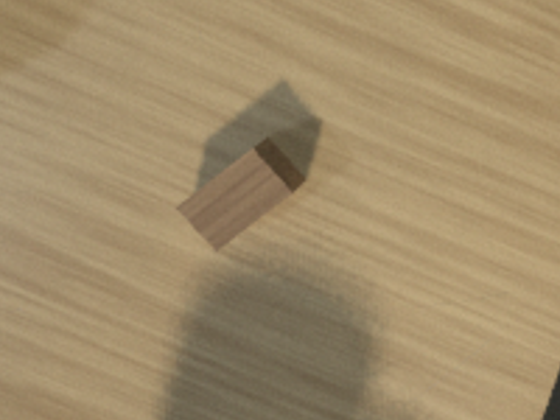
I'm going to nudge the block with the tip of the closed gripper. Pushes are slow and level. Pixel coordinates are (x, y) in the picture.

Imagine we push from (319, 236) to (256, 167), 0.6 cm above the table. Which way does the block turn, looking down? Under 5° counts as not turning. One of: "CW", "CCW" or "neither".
CCW
